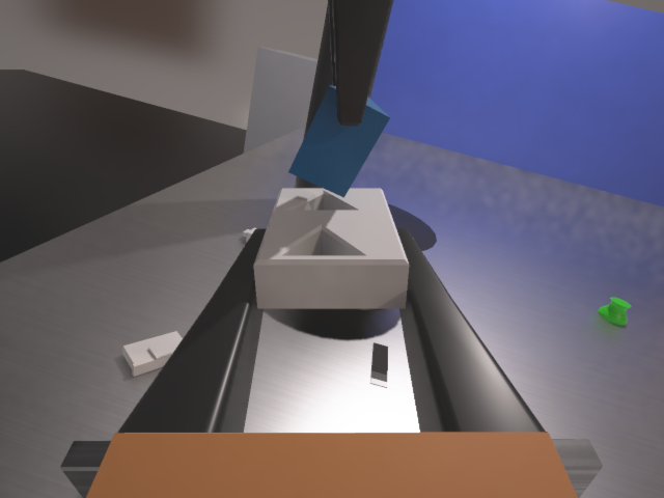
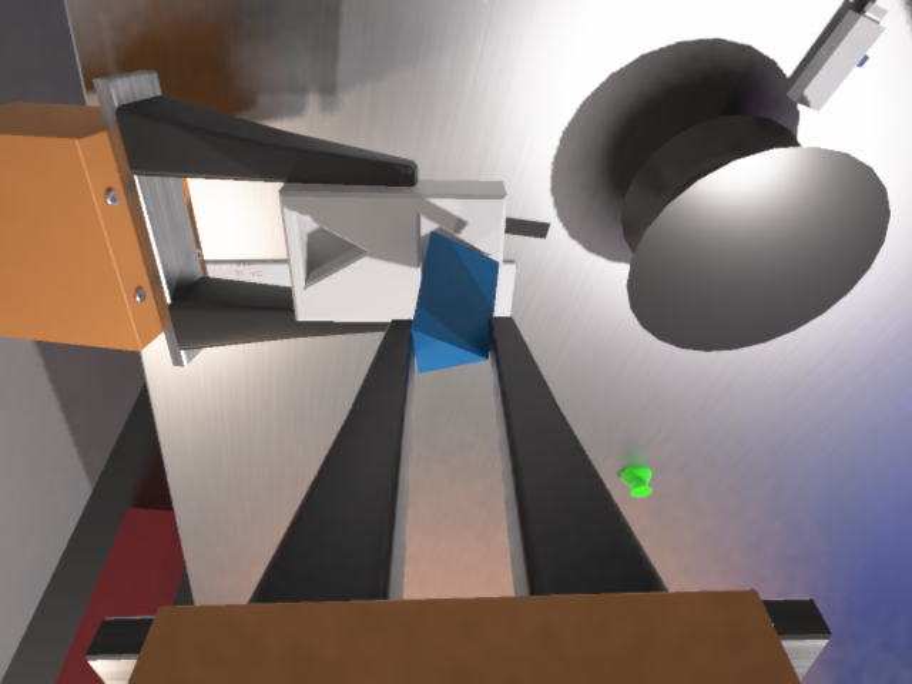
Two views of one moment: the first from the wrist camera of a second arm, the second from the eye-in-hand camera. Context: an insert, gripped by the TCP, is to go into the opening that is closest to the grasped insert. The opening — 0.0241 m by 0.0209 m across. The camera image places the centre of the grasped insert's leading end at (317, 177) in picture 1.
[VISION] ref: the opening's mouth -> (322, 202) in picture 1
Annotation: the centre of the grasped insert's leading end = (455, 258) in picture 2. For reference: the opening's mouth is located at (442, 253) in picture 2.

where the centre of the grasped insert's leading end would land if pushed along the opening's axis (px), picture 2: (454, 247)
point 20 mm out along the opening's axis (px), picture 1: (322, 151)
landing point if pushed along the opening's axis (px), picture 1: (317, 199)
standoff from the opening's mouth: 9 mm
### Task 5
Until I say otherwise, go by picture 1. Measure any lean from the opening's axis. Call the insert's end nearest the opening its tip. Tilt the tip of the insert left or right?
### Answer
Right
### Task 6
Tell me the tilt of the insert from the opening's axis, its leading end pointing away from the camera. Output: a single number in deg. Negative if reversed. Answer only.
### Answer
10
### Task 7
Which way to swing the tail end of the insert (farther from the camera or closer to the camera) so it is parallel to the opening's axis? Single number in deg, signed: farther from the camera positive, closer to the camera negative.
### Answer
10
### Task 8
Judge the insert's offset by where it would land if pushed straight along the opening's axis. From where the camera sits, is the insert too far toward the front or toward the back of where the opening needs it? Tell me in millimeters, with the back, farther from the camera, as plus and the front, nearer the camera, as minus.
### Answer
+4 mm
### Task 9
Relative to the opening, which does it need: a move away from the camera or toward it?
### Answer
toward
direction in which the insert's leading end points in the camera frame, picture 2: [0.13, -0.84, 0.53]
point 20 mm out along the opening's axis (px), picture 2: (442, 280)
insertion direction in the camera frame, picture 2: [-0.02, -0.52, 0.85]
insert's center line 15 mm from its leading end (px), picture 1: (334, 144)
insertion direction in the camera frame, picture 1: [0.00, 0.90, 0.44]
